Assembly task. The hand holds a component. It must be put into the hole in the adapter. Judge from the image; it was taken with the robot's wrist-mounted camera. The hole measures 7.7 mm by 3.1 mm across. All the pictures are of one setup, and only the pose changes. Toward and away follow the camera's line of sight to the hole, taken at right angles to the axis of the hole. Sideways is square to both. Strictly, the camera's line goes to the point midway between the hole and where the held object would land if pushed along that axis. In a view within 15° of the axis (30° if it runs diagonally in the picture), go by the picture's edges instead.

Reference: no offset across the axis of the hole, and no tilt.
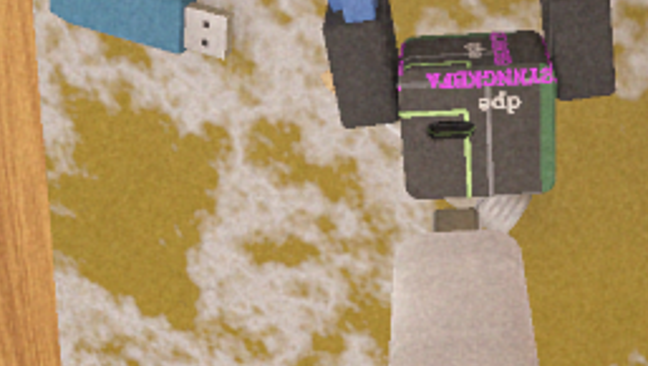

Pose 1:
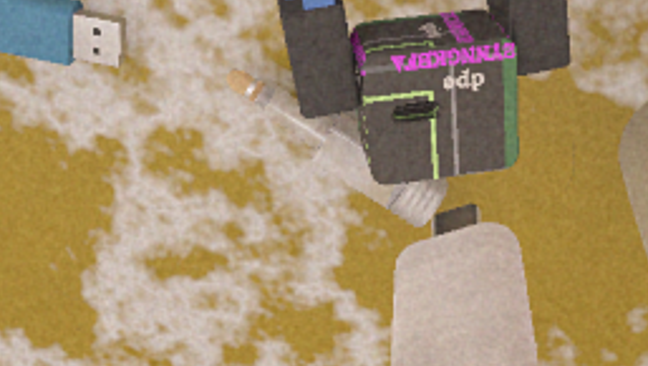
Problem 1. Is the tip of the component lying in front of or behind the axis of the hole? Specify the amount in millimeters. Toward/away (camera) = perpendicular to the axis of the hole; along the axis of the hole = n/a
3.0 mm behind
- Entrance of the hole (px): [416, 112]
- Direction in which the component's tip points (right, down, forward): [-0.01, -0.42, 0.91]

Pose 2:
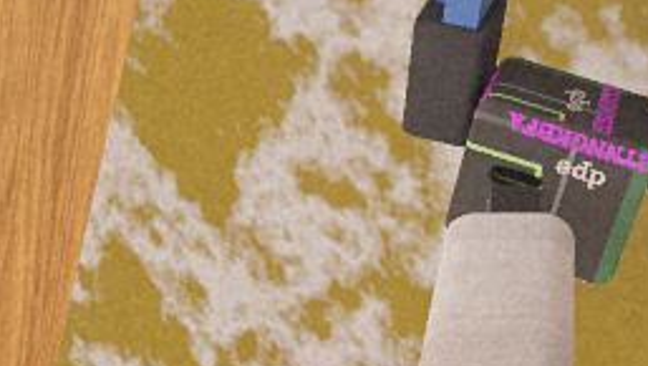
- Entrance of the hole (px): [516, 181]
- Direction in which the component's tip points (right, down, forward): [0.12, -0.48, 0.87]

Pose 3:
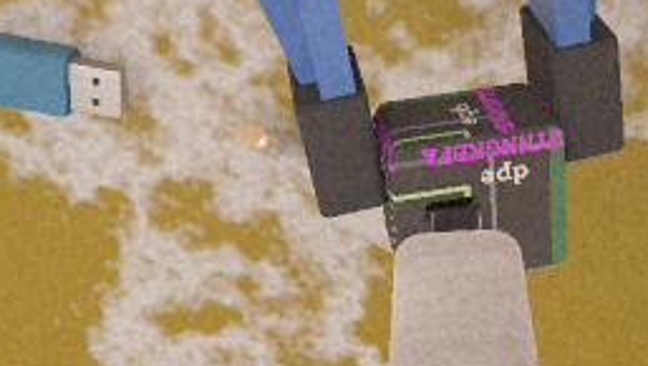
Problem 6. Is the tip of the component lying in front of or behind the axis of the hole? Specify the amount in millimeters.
1.2 mm in front
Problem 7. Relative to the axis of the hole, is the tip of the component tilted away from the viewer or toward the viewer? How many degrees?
4.2 degrees away
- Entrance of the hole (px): [451, 210]
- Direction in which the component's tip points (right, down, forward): [-0.01, -0.42, 0.91]

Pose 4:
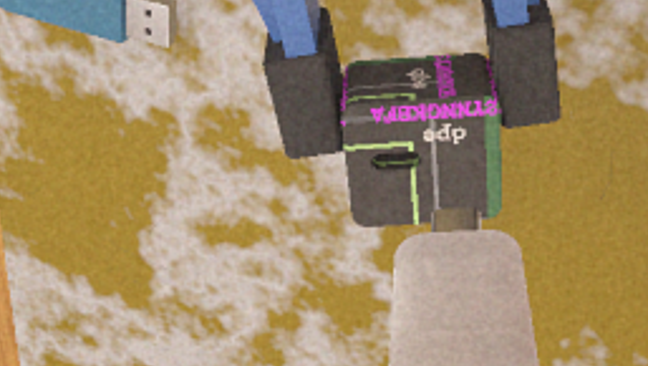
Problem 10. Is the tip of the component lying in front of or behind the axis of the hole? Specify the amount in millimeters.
5.6 mm in front
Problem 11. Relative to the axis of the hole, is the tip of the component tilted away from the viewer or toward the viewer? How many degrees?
4.7 degrees away
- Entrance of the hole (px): [396, 162]
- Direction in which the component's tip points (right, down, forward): [-0.01, -0.42, 0.91]

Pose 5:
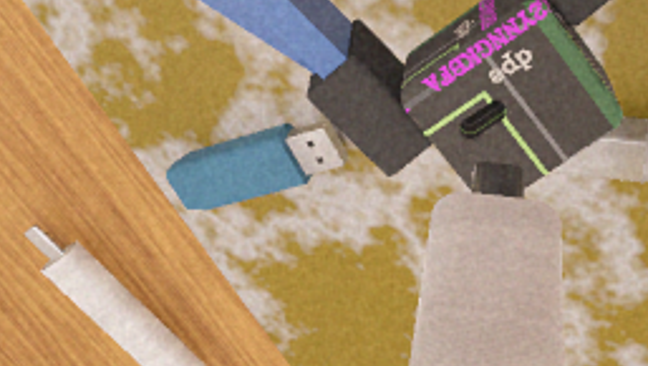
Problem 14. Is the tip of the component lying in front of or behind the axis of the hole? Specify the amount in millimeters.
2.4 mm behind
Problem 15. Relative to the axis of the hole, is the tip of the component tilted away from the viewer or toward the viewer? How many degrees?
9.5 degrees toward
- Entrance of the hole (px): [483, 120]
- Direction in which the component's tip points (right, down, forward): [0.08, -0.54, 0.84]
